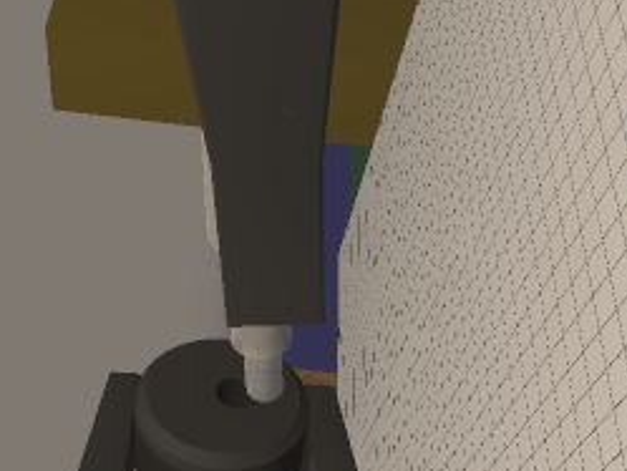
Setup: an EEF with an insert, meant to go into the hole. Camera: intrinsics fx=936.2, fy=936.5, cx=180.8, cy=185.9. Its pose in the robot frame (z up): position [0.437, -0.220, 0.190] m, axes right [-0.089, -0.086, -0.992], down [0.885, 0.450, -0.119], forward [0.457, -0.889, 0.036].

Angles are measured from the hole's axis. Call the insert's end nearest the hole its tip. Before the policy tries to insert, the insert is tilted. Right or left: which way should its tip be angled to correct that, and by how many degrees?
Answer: Left, 7 degrees

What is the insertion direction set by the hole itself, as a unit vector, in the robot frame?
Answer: [0.99, -0.12, -0.04]

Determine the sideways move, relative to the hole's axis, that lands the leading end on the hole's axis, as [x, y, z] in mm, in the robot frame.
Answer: [0.2, 0.1, 3.8]

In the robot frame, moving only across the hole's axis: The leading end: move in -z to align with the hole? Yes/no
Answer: no
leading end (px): [264, 388]
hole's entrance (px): [237, 391]
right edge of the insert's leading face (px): [283, 389]
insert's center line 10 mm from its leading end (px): [261, 336]
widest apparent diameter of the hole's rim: 42 px
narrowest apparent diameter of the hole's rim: 30 px
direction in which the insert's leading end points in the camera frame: [0.10, 0.83, 0.55]
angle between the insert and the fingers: 0 degrees
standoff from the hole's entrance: 1 mm
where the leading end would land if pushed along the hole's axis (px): [264, 393]
